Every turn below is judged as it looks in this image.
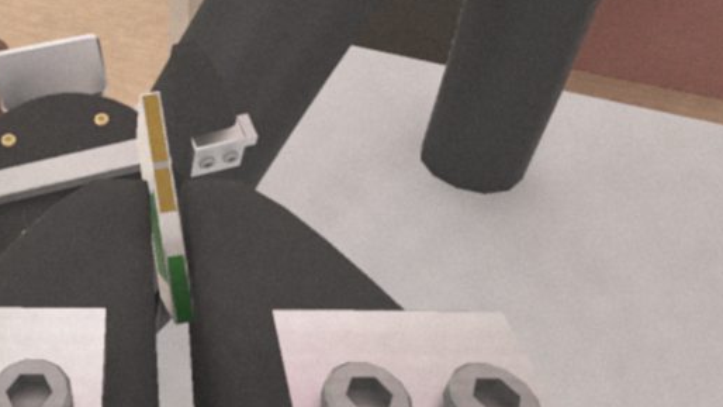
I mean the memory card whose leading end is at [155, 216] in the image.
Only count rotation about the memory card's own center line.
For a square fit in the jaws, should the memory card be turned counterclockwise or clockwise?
clockwise
